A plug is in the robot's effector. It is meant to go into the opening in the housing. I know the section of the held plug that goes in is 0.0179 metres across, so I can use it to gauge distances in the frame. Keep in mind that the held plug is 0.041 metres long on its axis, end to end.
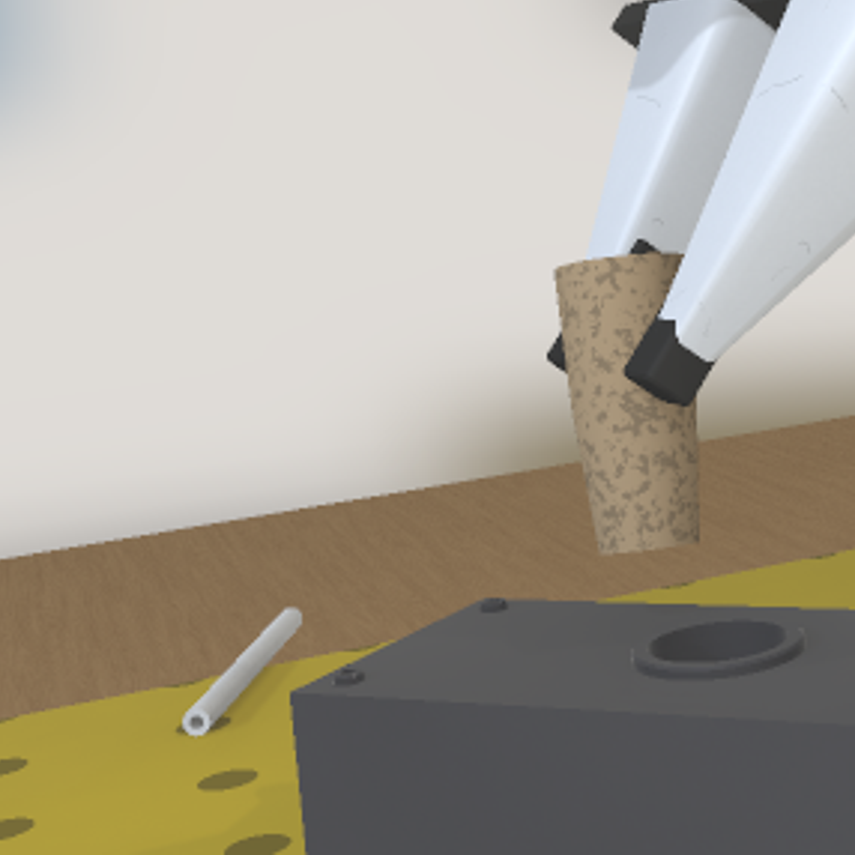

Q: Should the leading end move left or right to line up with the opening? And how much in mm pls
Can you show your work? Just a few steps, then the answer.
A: Leading end at (649, 547), opening at (717, 641)
Gap along the axis ≈ 9.0 mm
Pushed straight in, it lands at (655, 610)
Its miss has a component of 58.8 px left
Scale that way ≈ 7.31 px/mm
Offset = 58.8 / 7.31 = 8.0 mm
Final answer: right, 8.0 mm
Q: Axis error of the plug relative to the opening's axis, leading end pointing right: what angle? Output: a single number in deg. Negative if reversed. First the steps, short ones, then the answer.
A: Leading end at (649, 547)
30 mm back along its center line: (627, 337)
If it were straight, that would be at (629, 337)
The difference has a component of 2.6 px left
At about 7.02 px/mm, that's 2.6 / 7.02 = 0.4 mm
Its rear end leans asin(0.4 / 30) = 1° that way, so its leading end points right
Final answer: +1
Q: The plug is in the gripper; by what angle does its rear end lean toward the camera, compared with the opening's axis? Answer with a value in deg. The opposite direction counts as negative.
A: -10
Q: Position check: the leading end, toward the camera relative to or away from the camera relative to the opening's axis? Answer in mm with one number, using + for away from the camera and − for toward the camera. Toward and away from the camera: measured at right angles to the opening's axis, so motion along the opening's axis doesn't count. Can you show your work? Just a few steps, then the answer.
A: Leading end at (649, 547), opening at (717, 641)
Gap along the axis ≈ 9.0 mm
Pushed straight in, it lands at (655, 610)
Its miss has a component of 37.7 px away from the camera
Scale that way ≈ 1.94 px/mm
Offset = 37.7 / 1.94 = 19.4 mm
Final answer: +19.4
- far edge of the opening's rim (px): (714, 622)
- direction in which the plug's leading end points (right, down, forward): [0.12, 0.98, -0.16]
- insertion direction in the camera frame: [0.09, 1.00, 0.02]
